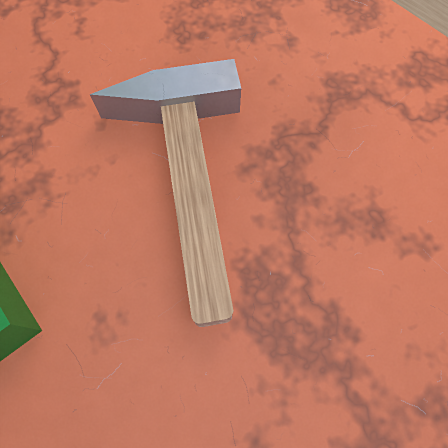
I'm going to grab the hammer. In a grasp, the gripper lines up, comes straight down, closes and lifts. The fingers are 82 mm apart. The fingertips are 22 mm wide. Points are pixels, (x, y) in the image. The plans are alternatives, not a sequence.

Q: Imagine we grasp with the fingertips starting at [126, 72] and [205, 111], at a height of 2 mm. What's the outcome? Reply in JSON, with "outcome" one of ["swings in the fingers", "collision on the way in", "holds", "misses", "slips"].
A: {"outcome": "collision on the way in"}

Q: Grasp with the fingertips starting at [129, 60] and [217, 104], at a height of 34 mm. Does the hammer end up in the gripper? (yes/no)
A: no

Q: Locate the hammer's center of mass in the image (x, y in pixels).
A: [182, 103]
